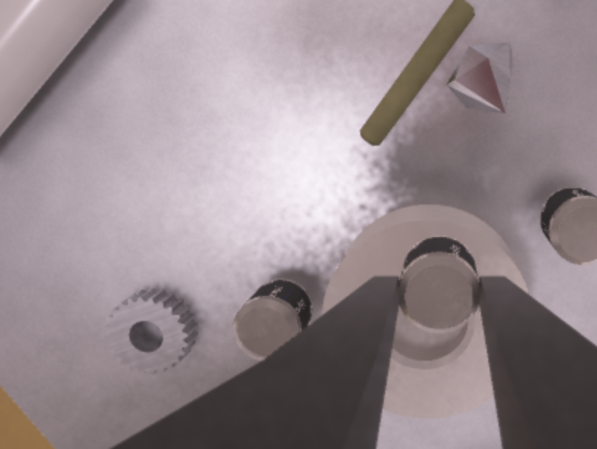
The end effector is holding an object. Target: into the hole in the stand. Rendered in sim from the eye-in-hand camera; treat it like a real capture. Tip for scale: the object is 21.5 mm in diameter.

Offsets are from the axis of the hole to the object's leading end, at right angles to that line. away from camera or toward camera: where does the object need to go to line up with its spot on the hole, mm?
away from camera, 19.9 mm
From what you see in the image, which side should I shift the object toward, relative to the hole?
The left
